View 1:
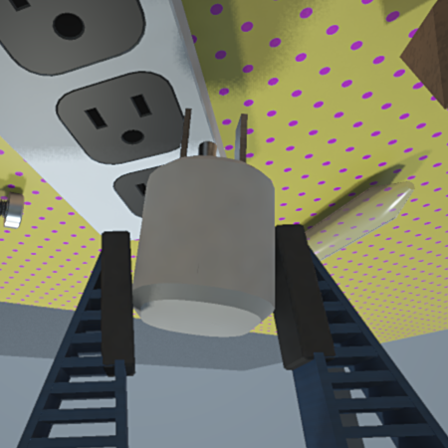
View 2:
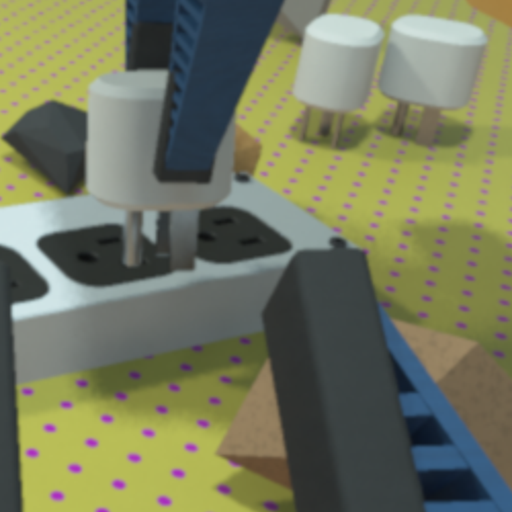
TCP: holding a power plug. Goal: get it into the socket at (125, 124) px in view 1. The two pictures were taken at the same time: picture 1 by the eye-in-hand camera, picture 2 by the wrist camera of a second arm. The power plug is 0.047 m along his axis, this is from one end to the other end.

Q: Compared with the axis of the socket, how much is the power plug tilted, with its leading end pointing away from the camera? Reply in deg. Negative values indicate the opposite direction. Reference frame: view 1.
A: -2
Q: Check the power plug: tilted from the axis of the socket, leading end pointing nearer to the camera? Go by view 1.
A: Yes
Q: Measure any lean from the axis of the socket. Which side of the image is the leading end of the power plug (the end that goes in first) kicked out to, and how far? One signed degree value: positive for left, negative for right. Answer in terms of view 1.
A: -10°
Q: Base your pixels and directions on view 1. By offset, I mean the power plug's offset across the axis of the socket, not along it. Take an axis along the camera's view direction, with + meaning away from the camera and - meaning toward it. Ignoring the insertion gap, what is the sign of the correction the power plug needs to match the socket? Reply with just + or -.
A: +
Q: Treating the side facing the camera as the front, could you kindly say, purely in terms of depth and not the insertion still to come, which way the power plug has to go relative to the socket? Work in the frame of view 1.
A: Toward the back
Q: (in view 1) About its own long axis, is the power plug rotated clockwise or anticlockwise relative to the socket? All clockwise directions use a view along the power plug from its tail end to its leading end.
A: Clockwise
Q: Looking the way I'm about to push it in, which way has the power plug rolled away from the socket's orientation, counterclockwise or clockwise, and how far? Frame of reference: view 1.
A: Clockwise, 19°.
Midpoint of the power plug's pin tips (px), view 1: (211, 131)
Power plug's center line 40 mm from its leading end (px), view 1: (199, 288)
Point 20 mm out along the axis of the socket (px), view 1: (127, 186)
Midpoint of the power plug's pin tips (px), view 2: (154, 263)
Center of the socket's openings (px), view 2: (106, 253)
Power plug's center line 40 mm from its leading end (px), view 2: (161, 106)
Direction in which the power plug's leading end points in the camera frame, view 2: [0.01, 0.95, 0.31]
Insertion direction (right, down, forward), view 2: [-0.06, 0.88, 0.46]
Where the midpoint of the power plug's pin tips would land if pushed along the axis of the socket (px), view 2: (149, 294)
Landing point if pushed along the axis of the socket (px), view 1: (206, 103)
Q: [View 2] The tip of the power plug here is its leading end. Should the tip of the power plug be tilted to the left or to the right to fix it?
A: The tip should be tilted to the left.
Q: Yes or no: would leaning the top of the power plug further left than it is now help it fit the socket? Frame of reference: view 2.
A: no
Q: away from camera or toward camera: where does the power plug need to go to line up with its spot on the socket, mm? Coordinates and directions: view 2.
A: away from camera, 18.3 mm
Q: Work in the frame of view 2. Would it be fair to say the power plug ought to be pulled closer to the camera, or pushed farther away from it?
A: pushed
